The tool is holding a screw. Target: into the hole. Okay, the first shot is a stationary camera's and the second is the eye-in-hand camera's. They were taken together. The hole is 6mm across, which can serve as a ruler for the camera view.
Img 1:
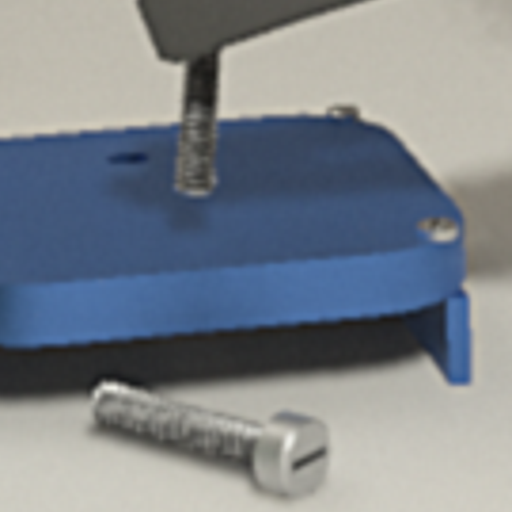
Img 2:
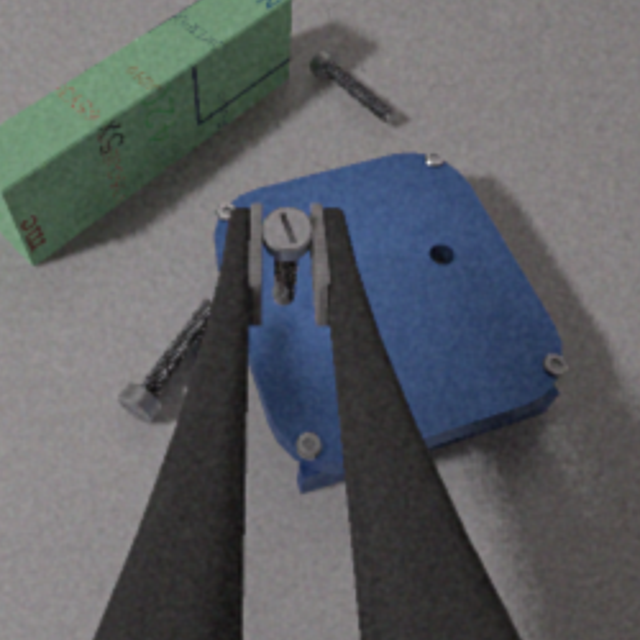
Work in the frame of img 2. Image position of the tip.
(284, 296)
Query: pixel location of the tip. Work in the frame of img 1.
(194, 190)
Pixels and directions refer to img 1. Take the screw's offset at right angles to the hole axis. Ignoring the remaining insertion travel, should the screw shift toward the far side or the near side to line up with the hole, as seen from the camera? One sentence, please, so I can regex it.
It should shift toward the far side.
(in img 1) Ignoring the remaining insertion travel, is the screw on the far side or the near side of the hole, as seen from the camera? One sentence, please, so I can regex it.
It is on the near side.
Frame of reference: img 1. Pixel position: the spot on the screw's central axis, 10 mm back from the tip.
(199, 113)
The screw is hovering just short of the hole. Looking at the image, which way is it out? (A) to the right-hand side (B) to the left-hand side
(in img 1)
A
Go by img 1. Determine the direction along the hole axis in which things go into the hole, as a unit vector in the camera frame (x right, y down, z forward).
[0.05, 0.99, 0.16]
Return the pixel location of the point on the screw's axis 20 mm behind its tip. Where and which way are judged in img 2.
(286, 256)
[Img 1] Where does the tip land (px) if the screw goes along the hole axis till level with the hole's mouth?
(196, 244)
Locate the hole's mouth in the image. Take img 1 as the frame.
(127, 158)
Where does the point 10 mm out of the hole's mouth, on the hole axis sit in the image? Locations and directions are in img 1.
(124, 88)
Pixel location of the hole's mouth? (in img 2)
(441, 254)
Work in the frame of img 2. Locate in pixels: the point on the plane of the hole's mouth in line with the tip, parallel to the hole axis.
(283, 311)
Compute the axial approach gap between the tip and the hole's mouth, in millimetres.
7
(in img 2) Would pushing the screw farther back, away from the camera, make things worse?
No
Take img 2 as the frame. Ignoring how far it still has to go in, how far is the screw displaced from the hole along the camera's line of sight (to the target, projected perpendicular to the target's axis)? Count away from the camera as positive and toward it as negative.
-24 mm
